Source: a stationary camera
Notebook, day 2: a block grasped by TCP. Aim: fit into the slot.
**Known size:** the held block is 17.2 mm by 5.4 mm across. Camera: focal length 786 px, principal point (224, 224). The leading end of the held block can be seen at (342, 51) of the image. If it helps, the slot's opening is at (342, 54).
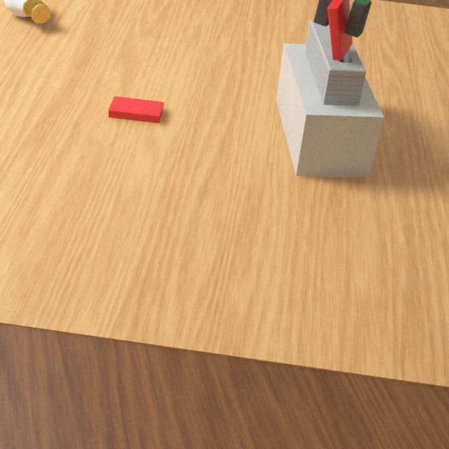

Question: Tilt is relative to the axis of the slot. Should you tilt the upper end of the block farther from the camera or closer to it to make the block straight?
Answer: farther
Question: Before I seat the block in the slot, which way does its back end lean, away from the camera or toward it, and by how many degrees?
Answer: Toward the camera, by 8 degrees.
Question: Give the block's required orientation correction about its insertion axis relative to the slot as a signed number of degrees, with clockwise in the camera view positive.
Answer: -31°
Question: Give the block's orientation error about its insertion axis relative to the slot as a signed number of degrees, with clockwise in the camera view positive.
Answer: 31°
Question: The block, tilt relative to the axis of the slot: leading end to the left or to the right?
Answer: Right
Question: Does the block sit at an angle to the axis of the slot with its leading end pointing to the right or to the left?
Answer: Right
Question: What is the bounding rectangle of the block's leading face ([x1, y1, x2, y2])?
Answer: [331, 42, 353, 60]
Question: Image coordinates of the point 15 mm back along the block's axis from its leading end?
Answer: (340, 25)
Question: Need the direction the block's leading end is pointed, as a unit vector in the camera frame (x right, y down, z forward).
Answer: [0.18, 0.72, 0.67]
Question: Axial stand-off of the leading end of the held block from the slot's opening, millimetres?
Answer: 2.1 mm
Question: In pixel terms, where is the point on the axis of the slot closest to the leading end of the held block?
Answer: (343, 50)
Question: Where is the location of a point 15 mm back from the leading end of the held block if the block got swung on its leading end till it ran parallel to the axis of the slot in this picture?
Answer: (347, 24)
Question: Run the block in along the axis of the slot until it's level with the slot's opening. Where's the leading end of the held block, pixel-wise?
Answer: (341, 55)
